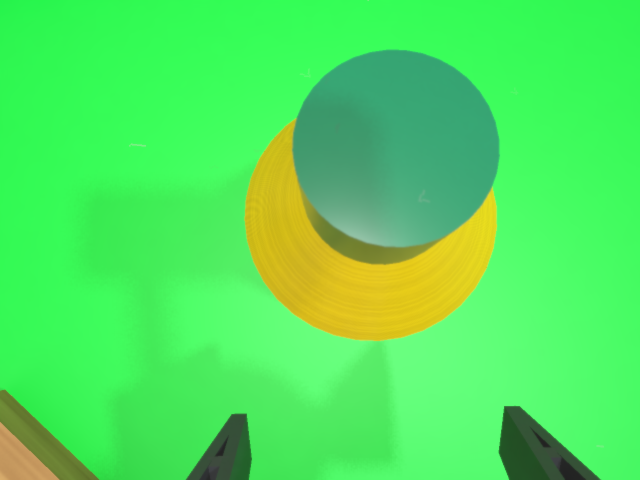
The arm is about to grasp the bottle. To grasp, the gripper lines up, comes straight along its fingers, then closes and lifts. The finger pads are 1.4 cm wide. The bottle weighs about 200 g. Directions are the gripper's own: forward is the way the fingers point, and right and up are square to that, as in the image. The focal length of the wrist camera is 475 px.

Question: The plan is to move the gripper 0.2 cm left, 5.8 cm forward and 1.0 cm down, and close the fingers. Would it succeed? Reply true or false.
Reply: false

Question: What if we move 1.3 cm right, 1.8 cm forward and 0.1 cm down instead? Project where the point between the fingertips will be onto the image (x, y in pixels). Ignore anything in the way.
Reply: [412, 386]

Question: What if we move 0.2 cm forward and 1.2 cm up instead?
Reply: [374, 389]

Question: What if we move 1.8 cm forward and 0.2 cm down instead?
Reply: [368, 393]

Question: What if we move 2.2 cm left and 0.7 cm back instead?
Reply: [284, 458]

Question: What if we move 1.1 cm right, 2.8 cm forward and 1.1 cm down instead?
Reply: [400, 394]
